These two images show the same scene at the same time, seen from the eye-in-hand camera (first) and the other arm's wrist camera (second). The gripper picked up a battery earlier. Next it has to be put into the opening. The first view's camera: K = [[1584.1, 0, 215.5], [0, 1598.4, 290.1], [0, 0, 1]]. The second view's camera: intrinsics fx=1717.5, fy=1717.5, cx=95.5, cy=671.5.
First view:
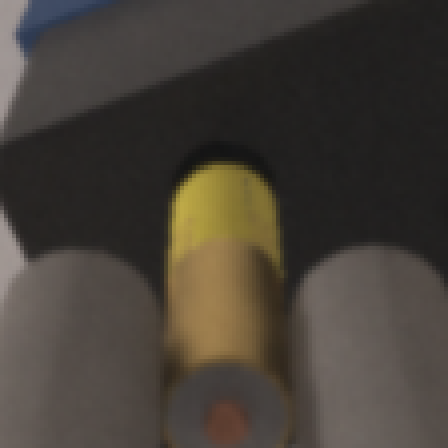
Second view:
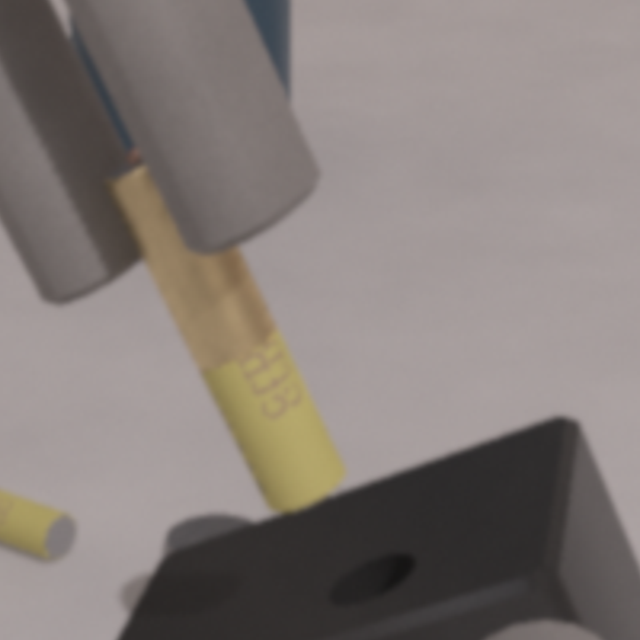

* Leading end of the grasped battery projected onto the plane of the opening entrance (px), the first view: x=223, y=162
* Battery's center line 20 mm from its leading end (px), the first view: x=225, y=291

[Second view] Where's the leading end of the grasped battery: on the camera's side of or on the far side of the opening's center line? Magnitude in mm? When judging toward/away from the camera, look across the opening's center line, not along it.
3 mm to the camera's side

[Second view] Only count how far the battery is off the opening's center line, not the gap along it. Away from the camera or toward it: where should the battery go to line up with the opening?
Away from it
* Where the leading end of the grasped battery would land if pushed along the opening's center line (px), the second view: x=358, y=594
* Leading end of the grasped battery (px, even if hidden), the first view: x=224, y=212
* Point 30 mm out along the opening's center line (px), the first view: x=224, y=303
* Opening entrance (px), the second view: x=372, y=579
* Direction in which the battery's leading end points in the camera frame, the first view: [0.00, -0.41, 0.91]
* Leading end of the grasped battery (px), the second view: x=308, y=491
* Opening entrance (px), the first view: x=223, y=191
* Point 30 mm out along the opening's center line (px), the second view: x=270, y=370
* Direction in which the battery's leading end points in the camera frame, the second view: [0.46, 0.81, 0.36]

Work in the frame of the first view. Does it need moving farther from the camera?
Yes.
